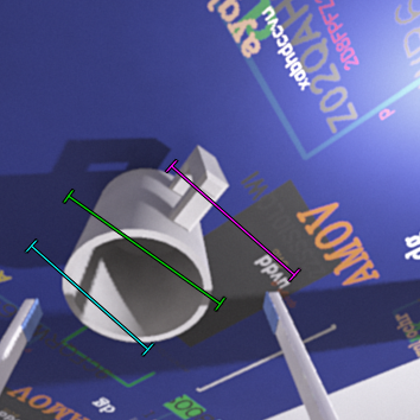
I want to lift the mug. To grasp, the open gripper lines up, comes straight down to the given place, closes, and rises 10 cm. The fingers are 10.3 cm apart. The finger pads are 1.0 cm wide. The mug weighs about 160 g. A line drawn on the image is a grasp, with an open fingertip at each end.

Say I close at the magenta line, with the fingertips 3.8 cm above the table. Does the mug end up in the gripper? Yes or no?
Yes
